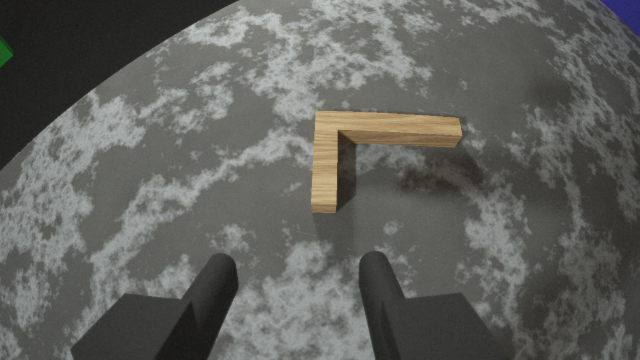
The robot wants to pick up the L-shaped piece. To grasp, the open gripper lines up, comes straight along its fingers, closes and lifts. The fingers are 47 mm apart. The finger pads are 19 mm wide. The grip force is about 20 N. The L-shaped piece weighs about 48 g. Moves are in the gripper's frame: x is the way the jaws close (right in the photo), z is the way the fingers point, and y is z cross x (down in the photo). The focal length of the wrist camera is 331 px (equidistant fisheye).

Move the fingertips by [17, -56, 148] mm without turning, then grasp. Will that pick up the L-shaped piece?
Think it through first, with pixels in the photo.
Open fingertips: [298, 120] and [358, 119]
Their height above the table: 38 mm
Way in: clear.
Between the pads: nothing. They close 14 mm short of it.
Answer: No
